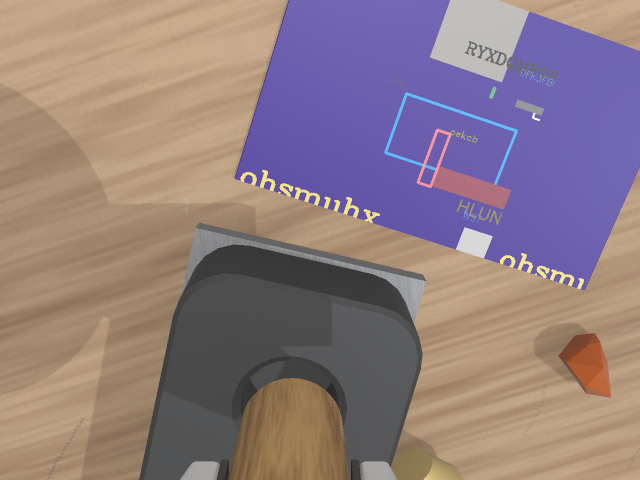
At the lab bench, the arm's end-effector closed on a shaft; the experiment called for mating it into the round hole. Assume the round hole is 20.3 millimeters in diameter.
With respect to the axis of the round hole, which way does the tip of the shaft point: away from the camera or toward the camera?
Away
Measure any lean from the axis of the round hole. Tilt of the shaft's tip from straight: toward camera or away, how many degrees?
Away, 7°
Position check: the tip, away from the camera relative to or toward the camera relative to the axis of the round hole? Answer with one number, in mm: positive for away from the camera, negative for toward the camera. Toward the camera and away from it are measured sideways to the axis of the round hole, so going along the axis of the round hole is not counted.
-4
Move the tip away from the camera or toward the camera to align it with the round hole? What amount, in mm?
4 mm away
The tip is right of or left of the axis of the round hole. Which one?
Right
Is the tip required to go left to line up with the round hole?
Yes
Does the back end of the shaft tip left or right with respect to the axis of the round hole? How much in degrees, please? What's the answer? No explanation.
0°
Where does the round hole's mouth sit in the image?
[289, 409]
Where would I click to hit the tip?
[292, 422]
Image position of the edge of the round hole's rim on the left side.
[239, 407]
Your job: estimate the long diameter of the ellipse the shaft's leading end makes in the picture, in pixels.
78
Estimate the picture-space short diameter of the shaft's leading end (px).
74
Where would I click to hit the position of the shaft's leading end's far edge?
[290, 459]
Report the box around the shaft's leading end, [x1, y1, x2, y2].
[253, 385, 331, 459]
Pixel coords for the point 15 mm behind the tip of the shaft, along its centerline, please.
[290, 457]
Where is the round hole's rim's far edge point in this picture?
[287, 453]
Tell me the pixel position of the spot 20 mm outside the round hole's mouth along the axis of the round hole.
[286, 464]
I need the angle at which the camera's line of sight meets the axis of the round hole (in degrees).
28
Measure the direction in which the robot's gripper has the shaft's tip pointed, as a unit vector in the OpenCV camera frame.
[-0.02, -0.14, 0.99]
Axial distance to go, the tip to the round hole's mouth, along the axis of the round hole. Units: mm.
12 mm
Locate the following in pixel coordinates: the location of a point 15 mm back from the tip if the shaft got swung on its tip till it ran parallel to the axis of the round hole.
[290, 468]
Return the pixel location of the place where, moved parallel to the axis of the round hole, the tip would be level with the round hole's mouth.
[293, 392]
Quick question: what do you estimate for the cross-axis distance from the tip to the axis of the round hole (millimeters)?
4
